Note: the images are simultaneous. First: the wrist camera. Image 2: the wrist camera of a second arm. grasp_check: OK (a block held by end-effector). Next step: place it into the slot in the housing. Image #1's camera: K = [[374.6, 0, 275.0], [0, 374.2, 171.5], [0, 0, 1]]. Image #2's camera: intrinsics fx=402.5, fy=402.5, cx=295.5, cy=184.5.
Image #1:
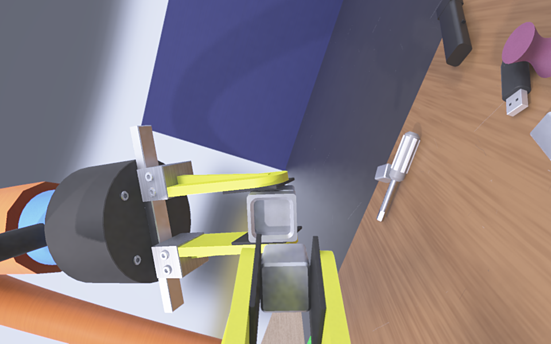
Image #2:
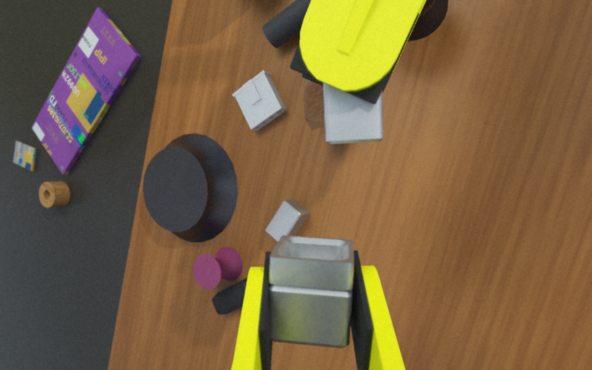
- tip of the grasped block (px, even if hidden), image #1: [285, 263]
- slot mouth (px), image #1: [272, 218]
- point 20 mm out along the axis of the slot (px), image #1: [270, 231]
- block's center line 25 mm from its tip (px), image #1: [285, 288]
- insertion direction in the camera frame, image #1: [0.02, -0.14, 0.99]
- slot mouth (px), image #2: [314, 247]
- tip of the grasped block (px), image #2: [354, 141]
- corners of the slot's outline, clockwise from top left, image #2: [289, 237], [343, 241], [343, 259], [281, 254]
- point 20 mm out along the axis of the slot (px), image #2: [317, 176]
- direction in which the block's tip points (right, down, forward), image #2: [0.06, 0.99, 0.14]
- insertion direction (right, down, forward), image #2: [-0.03, 0.99, 0.15]
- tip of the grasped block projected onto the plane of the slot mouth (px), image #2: [348, 244]
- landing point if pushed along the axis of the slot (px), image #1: [284, 238]
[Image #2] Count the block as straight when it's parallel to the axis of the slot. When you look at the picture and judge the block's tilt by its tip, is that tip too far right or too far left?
The tip is too far right.
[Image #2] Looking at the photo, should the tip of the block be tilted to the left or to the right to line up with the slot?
To the left.
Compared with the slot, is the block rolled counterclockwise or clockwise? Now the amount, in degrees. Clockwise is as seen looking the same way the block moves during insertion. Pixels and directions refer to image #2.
0 degrees
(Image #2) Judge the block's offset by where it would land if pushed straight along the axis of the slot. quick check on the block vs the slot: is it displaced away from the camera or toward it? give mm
away from the camera, 5.0 mm
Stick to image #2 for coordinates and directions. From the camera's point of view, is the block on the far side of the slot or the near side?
The far side
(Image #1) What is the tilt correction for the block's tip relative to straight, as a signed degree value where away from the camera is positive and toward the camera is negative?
-5°
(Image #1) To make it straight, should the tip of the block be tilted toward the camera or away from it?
The tip should be tilted 5° toward the camera.
